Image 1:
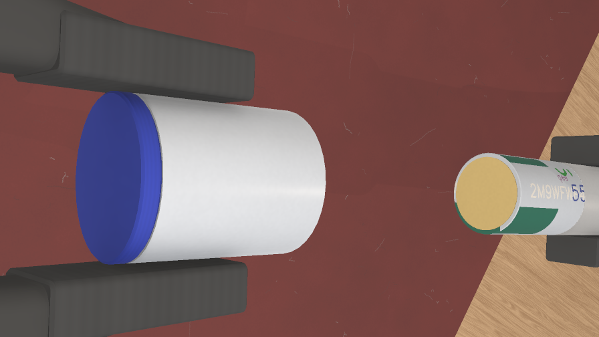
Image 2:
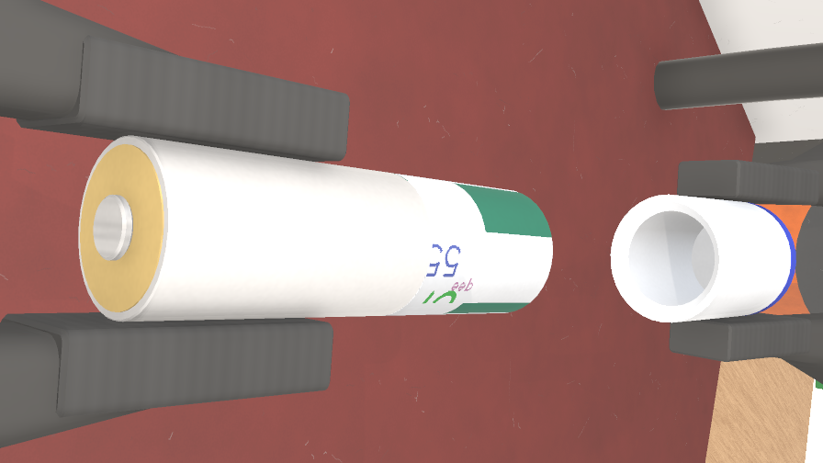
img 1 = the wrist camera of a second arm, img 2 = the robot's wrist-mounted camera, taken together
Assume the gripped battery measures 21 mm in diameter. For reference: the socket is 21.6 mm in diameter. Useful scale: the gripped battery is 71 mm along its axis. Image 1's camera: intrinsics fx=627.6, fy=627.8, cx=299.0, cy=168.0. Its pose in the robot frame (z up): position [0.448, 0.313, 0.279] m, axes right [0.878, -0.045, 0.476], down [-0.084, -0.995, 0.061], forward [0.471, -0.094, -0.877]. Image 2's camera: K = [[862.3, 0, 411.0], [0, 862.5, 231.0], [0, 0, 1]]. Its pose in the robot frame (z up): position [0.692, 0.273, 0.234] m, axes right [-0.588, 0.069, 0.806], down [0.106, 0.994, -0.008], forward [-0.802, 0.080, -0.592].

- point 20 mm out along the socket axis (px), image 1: [350, 183]
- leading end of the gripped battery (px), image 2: [502, 251]
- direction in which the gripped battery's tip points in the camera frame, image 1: [-0.80, -0.07, -0.59]

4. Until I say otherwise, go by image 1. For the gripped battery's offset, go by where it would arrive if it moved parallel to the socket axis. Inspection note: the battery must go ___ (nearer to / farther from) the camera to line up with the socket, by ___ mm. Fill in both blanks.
Farther from, 5 mm

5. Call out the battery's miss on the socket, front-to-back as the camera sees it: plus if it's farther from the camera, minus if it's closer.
-5 mm
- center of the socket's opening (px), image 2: [665, 258]
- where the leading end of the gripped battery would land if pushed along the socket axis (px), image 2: [687, 253]
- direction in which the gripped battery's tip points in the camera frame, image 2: [0.69, 0.05, 0.72]
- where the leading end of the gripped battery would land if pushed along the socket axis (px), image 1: [295, 190]
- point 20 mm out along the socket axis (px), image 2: [615, 258]
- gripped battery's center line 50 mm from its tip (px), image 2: [263, 236]
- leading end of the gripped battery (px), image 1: [485, 193]
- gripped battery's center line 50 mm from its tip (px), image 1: [588, 200]

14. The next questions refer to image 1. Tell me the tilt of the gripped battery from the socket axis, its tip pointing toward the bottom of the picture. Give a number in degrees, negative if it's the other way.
-2

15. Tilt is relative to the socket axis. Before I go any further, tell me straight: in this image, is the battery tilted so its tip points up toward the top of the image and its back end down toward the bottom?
Yes

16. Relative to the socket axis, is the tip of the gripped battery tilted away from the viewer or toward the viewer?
away
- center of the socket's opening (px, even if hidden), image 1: [278, 181]
